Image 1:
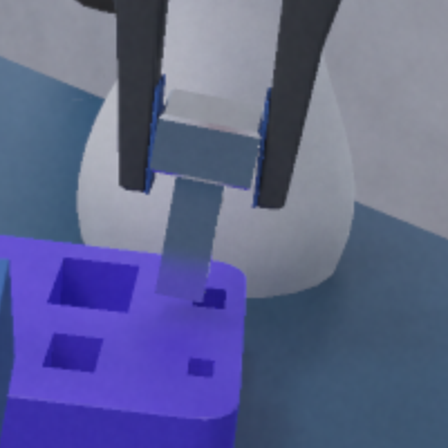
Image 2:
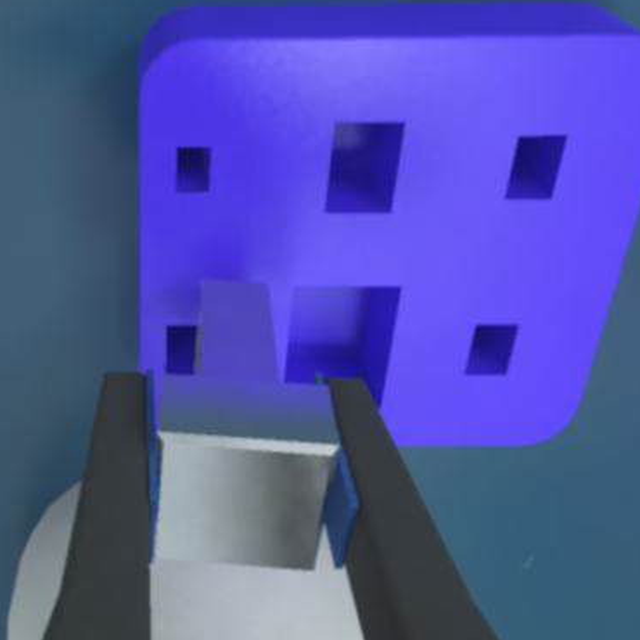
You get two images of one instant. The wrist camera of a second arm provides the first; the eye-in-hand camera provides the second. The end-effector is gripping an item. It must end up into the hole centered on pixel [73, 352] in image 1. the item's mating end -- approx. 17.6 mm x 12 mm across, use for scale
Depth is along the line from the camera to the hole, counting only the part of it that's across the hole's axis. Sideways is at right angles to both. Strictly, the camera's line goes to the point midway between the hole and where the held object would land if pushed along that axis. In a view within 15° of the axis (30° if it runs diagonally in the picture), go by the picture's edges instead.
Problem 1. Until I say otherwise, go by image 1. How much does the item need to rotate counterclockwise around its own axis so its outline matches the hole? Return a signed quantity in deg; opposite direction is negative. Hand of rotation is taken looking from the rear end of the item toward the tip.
2
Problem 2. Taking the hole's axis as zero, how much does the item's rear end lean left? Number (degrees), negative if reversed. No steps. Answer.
-4
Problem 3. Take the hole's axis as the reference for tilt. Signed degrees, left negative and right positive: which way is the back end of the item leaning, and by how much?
+4°
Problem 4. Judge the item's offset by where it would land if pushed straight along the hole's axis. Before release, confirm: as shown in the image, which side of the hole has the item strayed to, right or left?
Right
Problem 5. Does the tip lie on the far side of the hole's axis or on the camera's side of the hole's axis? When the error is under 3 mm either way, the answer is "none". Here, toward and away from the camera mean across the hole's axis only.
Far side
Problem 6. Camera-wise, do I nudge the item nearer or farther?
nearer
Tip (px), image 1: (182, 284)
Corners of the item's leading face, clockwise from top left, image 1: (163, 266), (208, 275), (202, 303), (154, 293)
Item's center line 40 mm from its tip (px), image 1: (209, 136)
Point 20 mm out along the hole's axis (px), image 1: (80, 275)
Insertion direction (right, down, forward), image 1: [-0.11, 0.95, 0.28]
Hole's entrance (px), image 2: (363, 169)
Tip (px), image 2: (230, 321)
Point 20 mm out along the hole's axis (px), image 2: (391, 221)
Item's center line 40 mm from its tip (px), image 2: (237, 473)
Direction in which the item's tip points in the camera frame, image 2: [0.08, -0.51, 0.86]
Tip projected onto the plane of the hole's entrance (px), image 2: (226, 295)
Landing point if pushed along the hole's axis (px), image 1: (178, 315)
